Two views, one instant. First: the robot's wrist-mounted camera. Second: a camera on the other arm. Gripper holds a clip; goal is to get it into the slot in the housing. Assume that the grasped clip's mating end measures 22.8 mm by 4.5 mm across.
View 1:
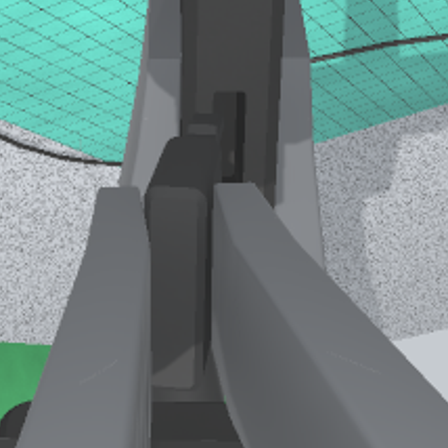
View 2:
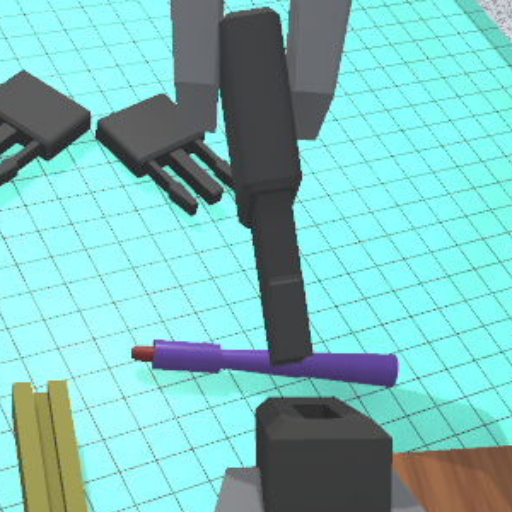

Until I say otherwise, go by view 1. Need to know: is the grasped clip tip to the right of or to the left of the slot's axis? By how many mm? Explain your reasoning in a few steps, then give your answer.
Tip at (206, 179), slot at (227, 162)
Gap along the axis ≈ 6.7 mm
Pushed straight in, it lands at (205, 161)
Its miss has a component of 22.0 px left
Scale that way ≈ 6.51 px/mm
Offset = 22.0 / 6.51 = 3.4 mm
Final answer: 3.4 mm left

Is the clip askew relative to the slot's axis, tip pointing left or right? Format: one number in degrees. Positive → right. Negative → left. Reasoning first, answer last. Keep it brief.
Tip at (206, 179)
30 mm back along its center line: (183, 258)
If it were straight, that would be at (215, 276)
The difference has a component of 29.7 px left
At about 7.85 px/mm, that's 29.7 / 7.85 = 3.8 mm
Its back end leans asin(3.8 / 30) = 7° that way, so its tip points right
Final answer: 7

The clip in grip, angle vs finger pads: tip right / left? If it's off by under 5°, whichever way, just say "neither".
Right

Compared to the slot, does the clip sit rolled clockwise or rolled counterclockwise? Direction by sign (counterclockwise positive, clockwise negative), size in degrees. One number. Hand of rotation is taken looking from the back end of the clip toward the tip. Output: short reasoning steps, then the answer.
Across its tip, its midline runs from (191, 178) to (222, 180)
Matched to the slot, that would run from (191, 178) to (222, 180)
So it's rolled about 0°
Final answer: 0

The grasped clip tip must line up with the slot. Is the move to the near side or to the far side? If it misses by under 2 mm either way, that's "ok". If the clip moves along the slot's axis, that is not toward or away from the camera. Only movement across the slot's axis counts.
ok

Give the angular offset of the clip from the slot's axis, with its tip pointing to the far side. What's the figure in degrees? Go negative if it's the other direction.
6

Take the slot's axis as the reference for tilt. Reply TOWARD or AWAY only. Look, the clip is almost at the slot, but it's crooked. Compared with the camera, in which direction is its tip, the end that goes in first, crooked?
AWAY
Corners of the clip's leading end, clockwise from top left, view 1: (193, 112), (224, 114), (220, 243), (190, 241)
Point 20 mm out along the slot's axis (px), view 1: (234, 219)
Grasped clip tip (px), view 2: (290, 361)
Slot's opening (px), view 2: (315, 410)
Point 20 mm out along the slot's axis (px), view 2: (316, 259)
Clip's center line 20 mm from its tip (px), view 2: (269, 211)
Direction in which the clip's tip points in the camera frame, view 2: [0.15, 0.98, 0.09]
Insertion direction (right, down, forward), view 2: [0.01, 0.98, 0.18]
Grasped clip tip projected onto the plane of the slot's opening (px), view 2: (290, 411)
